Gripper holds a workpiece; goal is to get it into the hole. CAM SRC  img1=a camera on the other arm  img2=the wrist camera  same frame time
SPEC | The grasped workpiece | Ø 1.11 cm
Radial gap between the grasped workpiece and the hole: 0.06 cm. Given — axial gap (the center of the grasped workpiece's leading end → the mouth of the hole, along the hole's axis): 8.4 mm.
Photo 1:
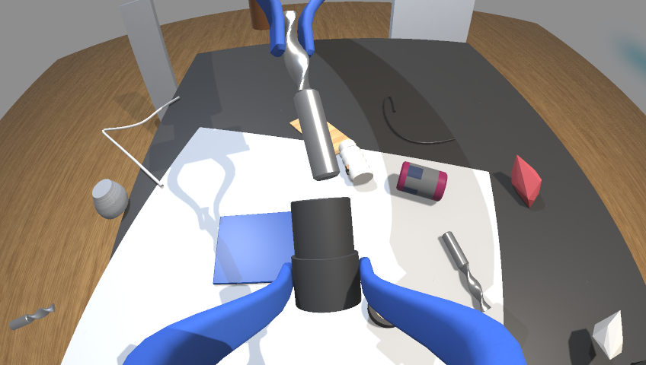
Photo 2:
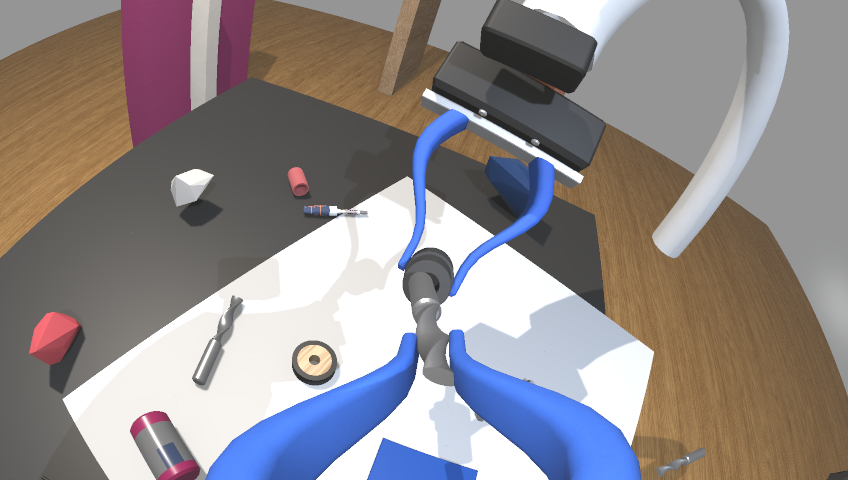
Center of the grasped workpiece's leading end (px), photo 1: (327, 177)
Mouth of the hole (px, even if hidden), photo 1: (320, 199)
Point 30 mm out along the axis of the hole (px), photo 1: (314, 127)
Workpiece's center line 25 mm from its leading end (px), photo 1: (312, 120)
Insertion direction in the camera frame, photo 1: [0.08, 0.99, -0.10]
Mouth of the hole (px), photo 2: (426, 284)
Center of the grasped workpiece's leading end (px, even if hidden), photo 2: (420, 282)
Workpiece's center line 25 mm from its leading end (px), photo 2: (424, 301)
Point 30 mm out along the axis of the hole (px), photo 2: (423, 300)
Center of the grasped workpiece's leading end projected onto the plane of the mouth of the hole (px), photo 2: (421, 279)
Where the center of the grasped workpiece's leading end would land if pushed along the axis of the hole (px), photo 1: (329, 198)
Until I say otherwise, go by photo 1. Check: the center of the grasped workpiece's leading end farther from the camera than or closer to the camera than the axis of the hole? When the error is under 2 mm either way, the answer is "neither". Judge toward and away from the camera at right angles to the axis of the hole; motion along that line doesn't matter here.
neither
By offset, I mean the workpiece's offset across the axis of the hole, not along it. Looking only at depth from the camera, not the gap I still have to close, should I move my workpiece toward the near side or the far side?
Toward the far side.
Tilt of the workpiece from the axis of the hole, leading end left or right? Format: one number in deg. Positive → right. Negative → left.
+9
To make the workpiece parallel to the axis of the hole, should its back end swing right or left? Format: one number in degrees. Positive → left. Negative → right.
-9
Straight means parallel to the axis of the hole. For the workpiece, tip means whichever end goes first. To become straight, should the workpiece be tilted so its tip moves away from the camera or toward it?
It should be tilted so its tip moves away from the camera.
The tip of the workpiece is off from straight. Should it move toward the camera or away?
away
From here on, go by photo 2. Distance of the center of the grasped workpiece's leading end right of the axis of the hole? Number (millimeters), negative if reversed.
-2.6
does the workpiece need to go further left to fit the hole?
no
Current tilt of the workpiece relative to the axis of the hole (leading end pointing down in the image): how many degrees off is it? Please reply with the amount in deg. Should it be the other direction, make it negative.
-6
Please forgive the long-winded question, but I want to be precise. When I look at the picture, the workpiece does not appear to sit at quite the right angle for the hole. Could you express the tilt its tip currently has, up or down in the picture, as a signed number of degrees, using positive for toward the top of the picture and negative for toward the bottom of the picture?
+6°
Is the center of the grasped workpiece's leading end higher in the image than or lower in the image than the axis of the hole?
Higher
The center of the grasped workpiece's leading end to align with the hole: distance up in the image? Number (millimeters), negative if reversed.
-2.8
